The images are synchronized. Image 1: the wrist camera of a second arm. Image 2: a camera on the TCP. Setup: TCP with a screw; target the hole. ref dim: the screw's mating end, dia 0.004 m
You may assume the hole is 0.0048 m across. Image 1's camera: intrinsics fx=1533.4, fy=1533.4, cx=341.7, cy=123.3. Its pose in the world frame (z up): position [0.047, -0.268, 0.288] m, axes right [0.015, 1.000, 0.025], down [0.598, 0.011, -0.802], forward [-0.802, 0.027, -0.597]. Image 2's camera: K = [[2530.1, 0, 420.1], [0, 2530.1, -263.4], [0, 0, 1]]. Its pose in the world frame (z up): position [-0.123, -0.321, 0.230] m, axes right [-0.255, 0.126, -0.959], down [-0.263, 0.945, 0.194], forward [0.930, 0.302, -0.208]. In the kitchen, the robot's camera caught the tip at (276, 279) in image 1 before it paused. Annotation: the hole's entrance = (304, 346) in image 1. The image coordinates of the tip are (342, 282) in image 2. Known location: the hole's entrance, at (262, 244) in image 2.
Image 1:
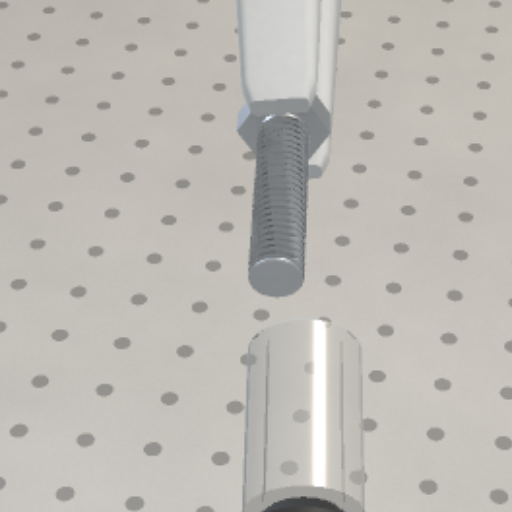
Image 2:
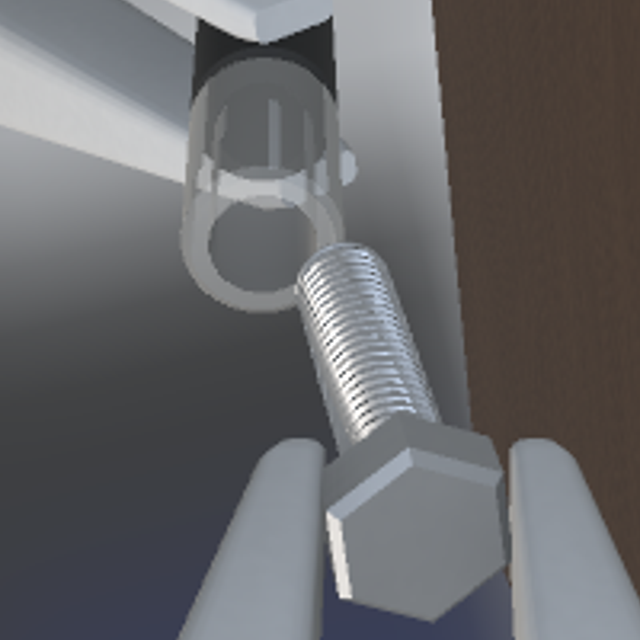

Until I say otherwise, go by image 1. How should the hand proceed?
Tilt the screw's rear end 7 degrees toward the viewer, pivoting on its tip. Shift the screw 2.0 mm to the right and 3.6 mm toward the viewer. Then slide it straight in.
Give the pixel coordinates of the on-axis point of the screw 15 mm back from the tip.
(283, 135)
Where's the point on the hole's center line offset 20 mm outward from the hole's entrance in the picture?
(306, 113)
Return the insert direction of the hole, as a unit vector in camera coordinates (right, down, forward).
[0.01, 0.75, -0.66]
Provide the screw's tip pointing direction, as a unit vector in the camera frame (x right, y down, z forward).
[0.00, 0.66, -0.75]
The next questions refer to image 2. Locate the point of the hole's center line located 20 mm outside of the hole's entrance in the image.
(260, 511)
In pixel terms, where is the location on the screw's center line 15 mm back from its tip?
(407, 492)
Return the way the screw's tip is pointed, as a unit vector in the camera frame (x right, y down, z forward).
[-0.18, -0.29, 0.94]
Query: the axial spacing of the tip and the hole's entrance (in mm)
7.8 mm
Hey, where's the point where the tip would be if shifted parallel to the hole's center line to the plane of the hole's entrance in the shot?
(337, 192)
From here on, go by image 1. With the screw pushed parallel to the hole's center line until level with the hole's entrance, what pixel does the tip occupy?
(273, 376)
